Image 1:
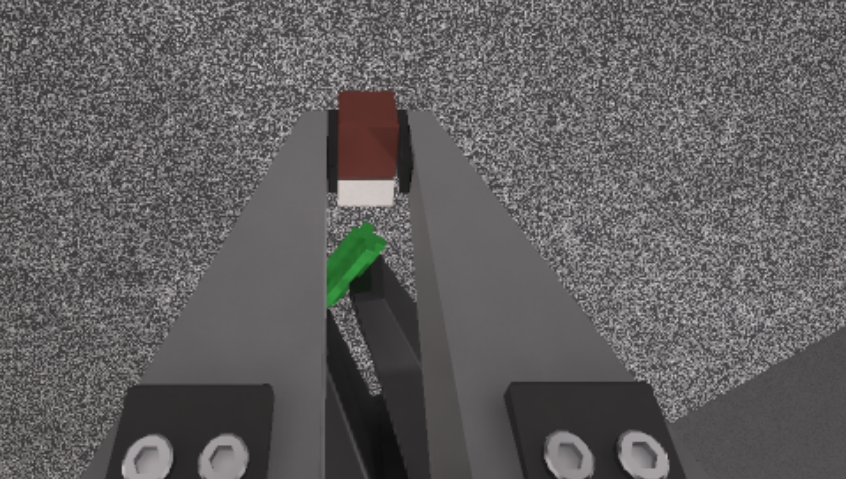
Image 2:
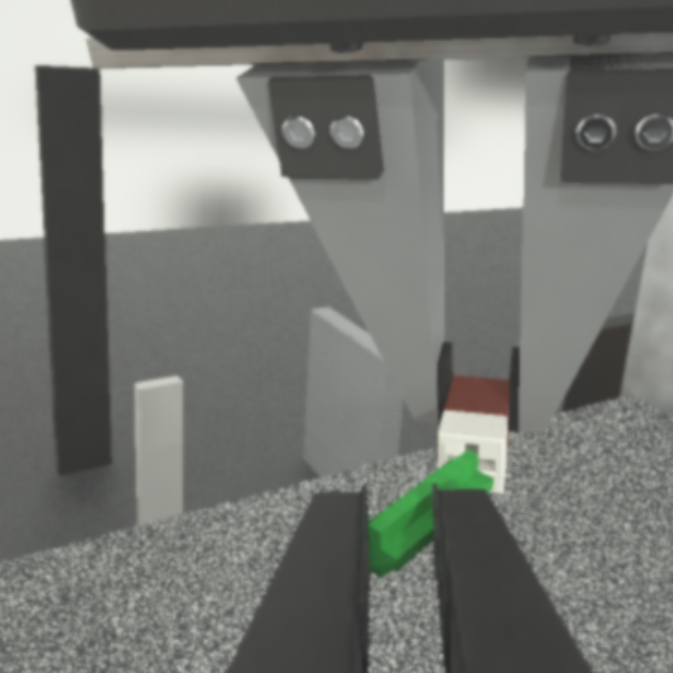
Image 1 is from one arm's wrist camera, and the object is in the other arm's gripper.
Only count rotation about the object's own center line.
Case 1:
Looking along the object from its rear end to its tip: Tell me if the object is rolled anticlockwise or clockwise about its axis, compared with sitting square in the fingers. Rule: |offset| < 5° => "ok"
ok
